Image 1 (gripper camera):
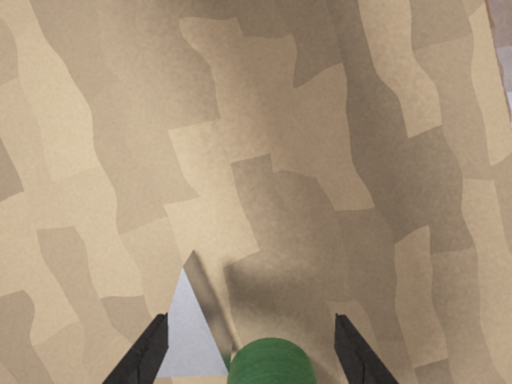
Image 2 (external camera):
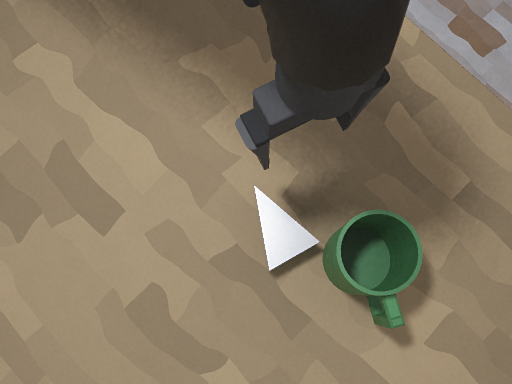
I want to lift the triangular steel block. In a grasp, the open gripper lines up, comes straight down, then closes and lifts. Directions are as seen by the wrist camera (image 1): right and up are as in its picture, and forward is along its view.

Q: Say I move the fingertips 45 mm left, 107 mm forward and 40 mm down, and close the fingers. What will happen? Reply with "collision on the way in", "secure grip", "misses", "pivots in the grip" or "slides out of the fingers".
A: secure grip

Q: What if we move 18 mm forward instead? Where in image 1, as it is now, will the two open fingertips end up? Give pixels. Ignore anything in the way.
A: [178, 314] and [325, 314]

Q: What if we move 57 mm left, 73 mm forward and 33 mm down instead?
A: [109, 333] and [218, 333]

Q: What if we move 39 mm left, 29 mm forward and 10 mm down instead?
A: [105, 326] and [242, 326]

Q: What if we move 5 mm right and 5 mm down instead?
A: [179, 342] and [345, 343]

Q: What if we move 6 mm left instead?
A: [154, 330] and [320, 330]

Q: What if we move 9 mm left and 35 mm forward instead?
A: [168, 301] and [300, 302]

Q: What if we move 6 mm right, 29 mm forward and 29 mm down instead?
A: [196, 364] and [333, 364]
